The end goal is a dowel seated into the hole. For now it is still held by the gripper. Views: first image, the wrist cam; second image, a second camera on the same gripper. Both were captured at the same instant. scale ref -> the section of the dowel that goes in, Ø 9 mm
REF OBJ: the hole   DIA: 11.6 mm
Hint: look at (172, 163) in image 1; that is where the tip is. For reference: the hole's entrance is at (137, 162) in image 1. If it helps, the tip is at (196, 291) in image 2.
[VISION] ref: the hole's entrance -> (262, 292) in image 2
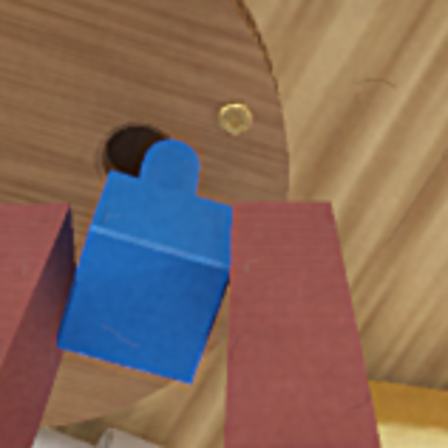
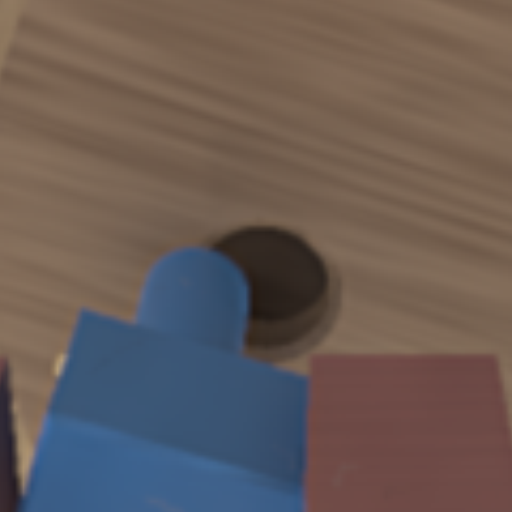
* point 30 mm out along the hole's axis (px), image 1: (117, 248)
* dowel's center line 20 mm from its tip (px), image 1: (161, 217)
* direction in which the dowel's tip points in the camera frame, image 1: [-0.01, -0.35, 0.94]
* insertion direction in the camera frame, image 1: [-0.04, -0.34, 0.94]
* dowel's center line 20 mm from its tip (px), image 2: (176, 396)
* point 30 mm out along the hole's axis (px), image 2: (233, 465)
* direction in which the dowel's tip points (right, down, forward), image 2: [-0.01, -0.35, 0.94]
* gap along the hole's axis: 0.3 mm
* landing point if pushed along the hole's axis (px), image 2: (196, 290)
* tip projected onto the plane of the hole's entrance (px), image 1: (172, 162)
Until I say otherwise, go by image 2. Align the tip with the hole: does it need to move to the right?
yes
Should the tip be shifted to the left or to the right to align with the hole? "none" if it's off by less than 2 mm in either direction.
right
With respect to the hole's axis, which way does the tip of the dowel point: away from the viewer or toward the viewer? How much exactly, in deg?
away, 1°
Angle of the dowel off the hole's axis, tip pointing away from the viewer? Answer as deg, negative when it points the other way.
1
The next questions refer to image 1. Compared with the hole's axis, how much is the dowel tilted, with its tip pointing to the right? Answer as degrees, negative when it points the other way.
1
